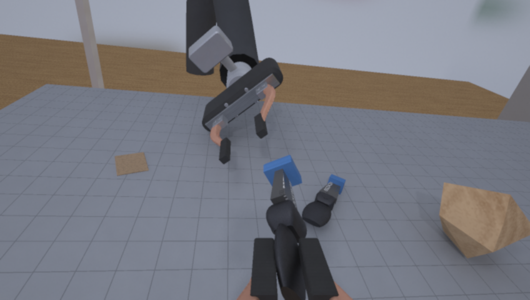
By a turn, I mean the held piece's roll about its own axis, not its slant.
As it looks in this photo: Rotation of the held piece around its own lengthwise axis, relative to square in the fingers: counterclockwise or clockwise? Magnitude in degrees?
counterclockwise, 25.2°
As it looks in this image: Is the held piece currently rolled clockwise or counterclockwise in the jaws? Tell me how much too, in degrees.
counterclockwise, 25.2°
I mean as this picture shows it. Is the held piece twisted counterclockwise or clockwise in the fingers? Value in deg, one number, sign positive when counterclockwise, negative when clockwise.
+25.2
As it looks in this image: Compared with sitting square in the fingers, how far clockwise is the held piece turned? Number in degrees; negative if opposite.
-25.2
